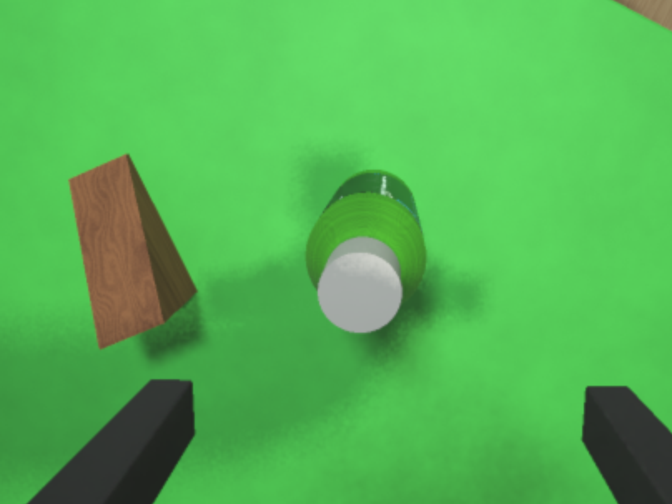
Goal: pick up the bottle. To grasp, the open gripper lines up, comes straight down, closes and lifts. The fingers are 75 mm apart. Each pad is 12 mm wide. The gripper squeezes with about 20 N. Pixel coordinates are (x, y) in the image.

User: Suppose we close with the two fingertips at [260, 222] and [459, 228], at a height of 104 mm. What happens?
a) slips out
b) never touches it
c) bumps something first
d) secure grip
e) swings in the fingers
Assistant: a
